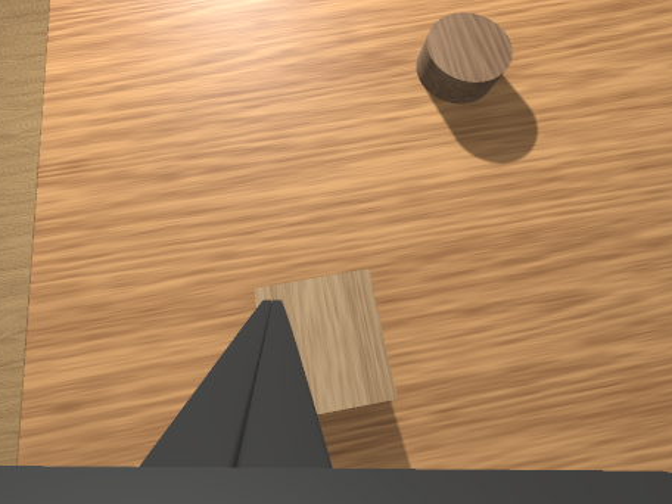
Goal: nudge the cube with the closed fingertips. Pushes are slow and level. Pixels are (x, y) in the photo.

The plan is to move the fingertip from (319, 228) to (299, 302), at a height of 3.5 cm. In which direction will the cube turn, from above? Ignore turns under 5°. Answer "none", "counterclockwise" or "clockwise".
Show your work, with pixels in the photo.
In the photo, it goes mostly down.
The center of mass is at (319, 339).
The push's line passes left of the center of mass.
Pushing down, left of the center of mass, turns it counterclockwise.
Answer: counterclockwise
